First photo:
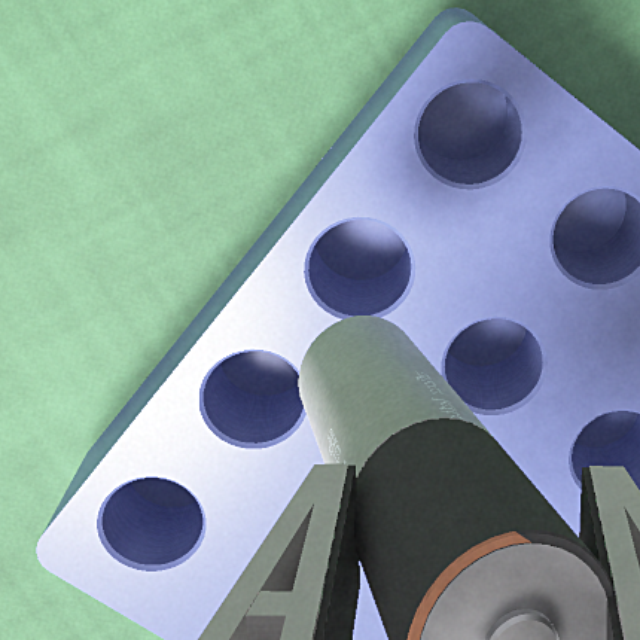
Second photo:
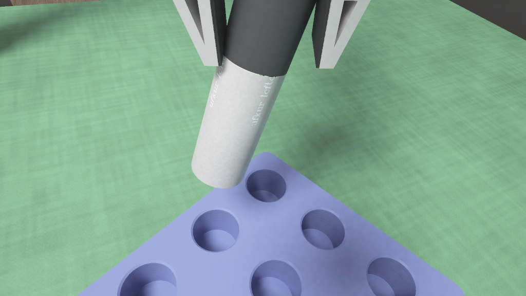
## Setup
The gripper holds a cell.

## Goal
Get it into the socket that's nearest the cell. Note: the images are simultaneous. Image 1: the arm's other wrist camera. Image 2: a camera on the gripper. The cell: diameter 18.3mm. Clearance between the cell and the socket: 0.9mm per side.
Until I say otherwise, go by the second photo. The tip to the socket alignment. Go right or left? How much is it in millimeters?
0.5 mm left
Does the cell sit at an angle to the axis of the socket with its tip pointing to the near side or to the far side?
Near side
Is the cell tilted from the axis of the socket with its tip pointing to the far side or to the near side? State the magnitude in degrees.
7° to the near side
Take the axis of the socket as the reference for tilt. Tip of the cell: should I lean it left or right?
Right.
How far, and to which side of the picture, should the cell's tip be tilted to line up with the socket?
13° to the right
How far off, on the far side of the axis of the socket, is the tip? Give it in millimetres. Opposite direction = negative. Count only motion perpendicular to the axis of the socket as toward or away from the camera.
-0.2
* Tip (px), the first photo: [359, 375]
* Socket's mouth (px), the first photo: [360, 270]
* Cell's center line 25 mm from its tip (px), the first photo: [398, 442]
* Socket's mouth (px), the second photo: [216, 228]
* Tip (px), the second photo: [218, 168]
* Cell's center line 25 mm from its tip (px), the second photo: [238, 108]
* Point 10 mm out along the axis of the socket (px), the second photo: [216, 216]
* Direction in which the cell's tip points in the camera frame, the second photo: [-0.32, 0.75, 0.58]
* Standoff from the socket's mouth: 41.4 mm
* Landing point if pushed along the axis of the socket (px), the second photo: [217, 228]
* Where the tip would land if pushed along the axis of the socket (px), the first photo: [362, 270]
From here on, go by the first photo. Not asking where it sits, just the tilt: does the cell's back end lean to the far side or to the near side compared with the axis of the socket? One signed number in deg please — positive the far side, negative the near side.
-9
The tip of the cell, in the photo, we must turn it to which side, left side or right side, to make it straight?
right
